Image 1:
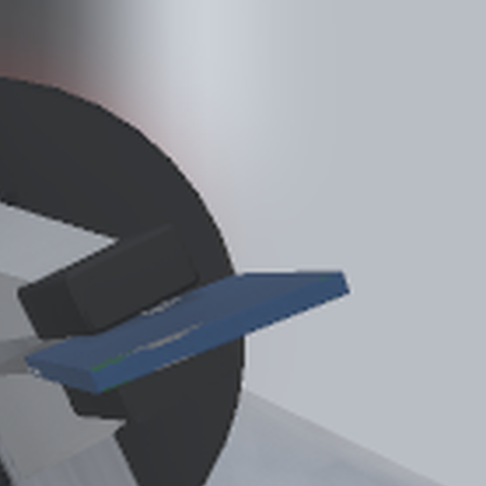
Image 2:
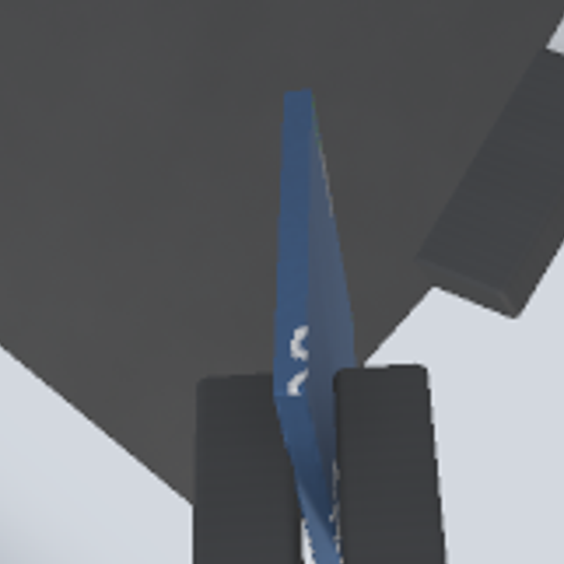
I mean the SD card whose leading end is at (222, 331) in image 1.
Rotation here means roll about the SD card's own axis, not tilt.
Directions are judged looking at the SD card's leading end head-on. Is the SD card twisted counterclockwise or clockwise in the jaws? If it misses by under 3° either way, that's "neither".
clockwise
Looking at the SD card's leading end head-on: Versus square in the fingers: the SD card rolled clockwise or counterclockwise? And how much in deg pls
5° clockwise
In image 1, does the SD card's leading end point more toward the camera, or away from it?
toward
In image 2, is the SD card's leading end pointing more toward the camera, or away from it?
away
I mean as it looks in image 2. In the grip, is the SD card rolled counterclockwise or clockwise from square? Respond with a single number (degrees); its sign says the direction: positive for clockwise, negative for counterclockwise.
-5
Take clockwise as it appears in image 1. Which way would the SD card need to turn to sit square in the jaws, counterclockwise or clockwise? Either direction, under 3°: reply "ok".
counterclockwise
